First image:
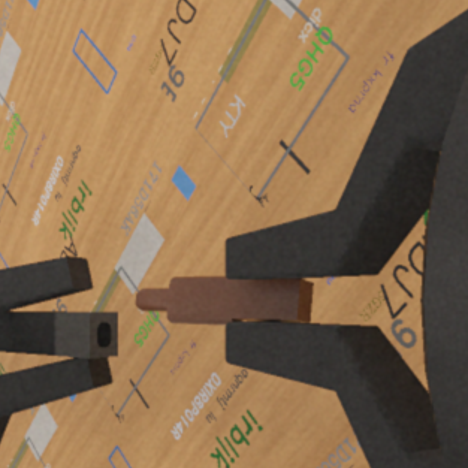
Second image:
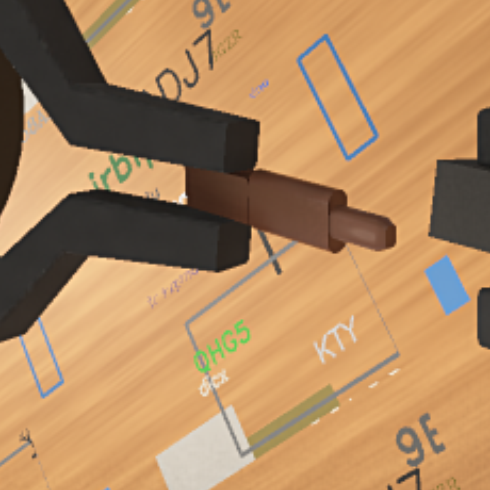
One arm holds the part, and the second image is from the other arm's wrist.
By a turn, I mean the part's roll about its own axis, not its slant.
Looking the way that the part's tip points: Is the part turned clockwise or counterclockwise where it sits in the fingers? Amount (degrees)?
8.1° clockwise
